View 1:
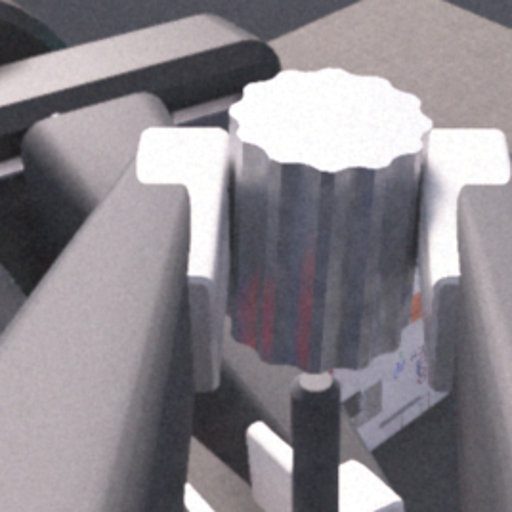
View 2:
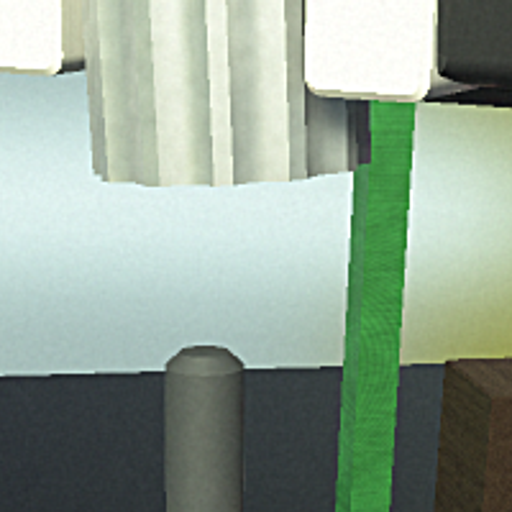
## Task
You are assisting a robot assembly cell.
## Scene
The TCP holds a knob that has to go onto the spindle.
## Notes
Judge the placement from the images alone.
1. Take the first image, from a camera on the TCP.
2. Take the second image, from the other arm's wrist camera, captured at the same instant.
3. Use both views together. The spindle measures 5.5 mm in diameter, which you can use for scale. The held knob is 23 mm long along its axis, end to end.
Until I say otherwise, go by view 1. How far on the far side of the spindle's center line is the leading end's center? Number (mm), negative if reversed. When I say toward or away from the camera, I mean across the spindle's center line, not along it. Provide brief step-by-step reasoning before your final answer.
View 1: leading end at x=317, y=314, spindle at x=315, y=380
View 2: leading end at x=231, y=167, spindle at x=204, y=351
Let g be the gap along the axis, d the offset away from view 1's camera, and s the offset to the right in view 1
s ≈ 0.1 mm
In view 1 it looks 6.5 mm out along the axis: 0.77 g + 0.64 d = 6.5
In view 2 it looks 12.1 mm out along the axis: 0.97 g - 0.2 d + 0.12 s = 12.1
Solving: g = 11.7 mm, d = -3.9 mm
Answer: -3.9
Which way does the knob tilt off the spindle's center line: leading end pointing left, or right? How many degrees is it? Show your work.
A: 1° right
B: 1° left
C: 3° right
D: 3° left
Leading end at x=317, y=314
20 mm back along its center line: x=329, y=144
If it were straight, that would be at x=316, y=144
The difference has a component of 12.5 px right
At about 10.73 px/mm, that's 12.5 / 10.73 = 1.2 mm
Its back end leans asin(1.2 / 20) = 3° that way, so its leading end points left
Answer: D
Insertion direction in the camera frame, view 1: [-0.02, 0.84, 0.55]
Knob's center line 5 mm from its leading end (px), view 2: x=228, y=89
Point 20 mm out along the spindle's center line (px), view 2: x=204, y=40
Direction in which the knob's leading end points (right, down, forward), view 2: [0.05, 0.92, 0.39]
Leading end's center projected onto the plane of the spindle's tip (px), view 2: x=230, y=340
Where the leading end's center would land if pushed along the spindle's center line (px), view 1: x=317, y=403
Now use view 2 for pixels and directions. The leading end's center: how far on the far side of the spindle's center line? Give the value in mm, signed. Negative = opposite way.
3.2
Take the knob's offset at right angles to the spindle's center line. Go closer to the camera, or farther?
Closer.
